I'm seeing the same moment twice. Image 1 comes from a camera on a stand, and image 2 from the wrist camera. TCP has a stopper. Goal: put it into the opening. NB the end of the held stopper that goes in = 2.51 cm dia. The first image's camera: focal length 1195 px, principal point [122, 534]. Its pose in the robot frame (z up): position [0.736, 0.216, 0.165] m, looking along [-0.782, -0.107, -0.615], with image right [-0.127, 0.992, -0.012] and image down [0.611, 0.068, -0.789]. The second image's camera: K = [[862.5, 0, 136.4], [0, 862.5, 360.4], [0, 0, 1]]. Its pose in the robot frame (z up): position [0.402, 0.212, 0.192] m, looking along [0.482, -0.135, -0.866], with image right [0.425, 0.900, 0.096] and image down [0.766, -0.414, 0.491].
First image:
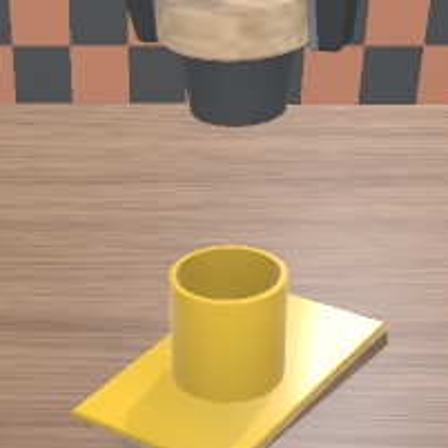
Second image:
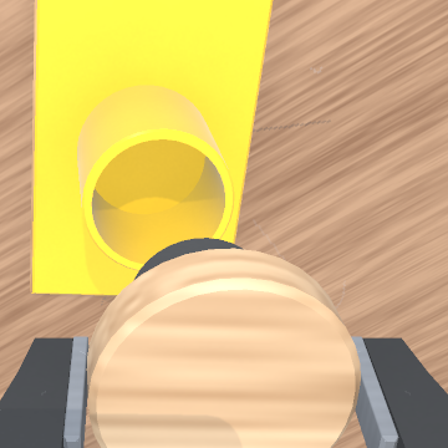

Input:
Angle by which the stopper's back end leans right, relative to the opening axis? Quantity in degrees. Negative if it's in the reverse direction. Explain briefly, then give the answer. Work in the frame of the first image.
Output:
Leading end at [238, 107]
20 mm back along its center line: [238, 15]
If it were straight, that would be at [239, 15]
The difference has a component of 1.2 px left
At about 4.68 px/mm, that's 1.2 / 4.68 = 0.3 mm
Its back end leans asin(0.3 / 20) = 1° that way, so its leading end points right
Final answer: -1

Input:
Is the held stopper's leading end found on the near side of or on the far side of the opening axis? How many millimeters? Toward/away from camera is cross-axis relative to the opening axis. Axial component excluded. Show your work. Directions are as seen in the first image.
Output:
The first image: leading end at [238, 107], opening at [228, 273]
The second image: leading end at [198, 302], opening at [158, 205]
Let g be the gap along the axis, d the offset away from the first image's camera, and s the offset to the right in the first image
s ≈ 2.1 mm
In the first image it looks 36.5 mm out along the axis: 0.88 g + 0.48 d = 36.5
In the second image it looks 15.7 mm out along the axis: 0.41 g - 0.89 d - 0.2 s = 15.7
Solving: g = 41.0 mm, d = 0.8 mm
Final answer: far side, 0.8 mm
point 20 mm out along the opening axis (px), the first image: [228, 197]
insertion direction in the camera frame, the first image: [0.05, 0.75, 0.66]
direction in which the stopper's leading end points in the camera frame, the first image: [0.07, 0.76, 0.65]
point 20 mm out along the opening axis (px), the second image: [171, 251]
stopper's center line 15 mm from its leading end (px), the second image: [213, 356]
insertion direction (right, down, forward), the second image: [-0.09, -0.55, 0.83]
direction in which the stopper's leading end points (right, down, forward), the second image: [-0.08, -0.55, 0.83]
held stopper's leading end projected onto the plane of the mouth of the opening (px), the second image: [166, 196]
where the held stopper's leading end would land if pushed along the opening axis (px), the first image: [236, 271]

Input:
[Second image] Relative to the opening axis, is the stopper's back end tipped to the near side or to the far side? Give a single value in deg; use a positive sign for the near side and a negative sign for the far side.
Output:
0
